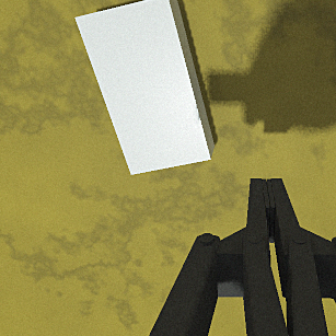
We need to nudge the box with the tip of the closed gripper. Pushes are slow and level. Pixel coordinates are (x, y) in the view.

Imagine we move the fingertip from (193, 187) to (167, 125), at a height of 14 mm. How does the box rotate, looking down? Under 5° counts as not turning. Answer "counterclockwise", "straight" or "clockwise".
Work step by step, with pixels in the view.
In the view, it goes mostly up.
The center of mass is at (153, 90).
The push's line passes through the center of mass.
Pushing up, through the center of mass, slides it with almost no turn.
Answer: straight
